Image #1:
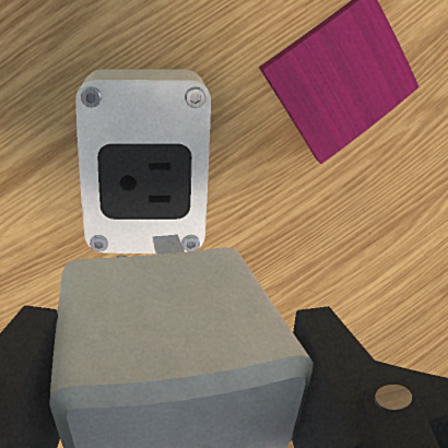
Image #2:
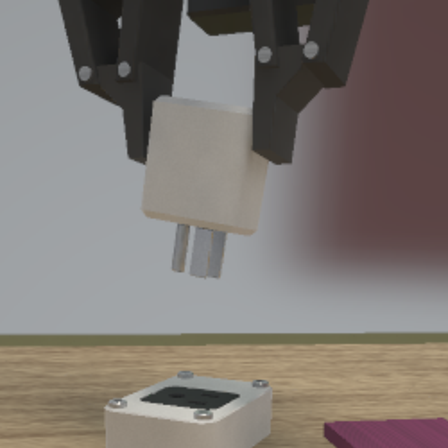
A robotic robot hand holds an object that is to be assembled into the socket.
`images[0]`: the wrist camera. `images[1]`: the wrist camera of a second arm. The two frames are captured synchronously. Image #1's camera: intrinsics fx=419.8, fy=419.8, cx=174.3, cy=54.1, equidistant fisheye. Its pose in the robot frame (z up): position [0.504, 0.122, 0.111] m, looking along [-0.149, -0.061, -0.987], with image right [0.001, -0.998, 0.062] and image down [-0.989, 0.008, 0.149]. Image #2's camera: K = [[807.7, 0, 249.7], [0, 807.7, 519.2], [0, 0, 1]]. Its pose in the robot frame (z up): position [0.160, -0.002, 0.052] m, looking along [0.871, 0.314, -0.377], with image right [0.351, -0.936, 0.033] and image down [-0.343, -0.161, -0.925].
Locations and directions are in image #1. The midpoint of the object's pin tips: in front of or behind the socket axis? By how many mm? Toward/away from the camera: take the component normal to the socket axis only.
0.1 mm in front
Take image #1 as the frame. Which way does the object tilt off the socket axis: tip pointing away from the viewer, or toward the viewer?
away
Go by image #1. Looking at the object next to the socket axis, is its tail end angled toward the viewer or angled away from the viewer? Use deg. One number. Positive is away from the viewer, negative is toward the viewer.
-5
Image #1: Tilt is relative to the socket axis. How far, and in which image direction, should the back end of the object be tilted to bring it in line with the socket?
6° to the left
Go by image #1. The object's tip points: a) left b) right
a
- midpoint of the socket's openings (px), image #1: [144, 183]
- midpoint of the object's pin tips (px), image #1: [145, 260]
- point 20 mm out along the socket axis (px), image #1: [144, 211]
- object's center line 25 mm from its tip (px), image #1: [159, 321]
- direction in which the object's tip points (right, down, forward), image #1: [-0.18, -0.06, 0.98]
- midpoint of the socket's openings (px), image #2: [190, 397]
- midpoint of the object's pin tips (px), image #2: [192, 274]
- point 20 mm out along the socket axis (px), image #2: [191, 344]
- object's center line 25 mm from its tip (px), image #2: [202, 201]
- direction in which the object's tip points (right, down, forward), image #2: [-0.17, 0.93, 0.33]
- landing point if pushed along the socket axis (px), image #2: [191, 397]
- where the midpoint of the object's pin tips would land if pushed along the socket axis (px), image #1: [145, 183]
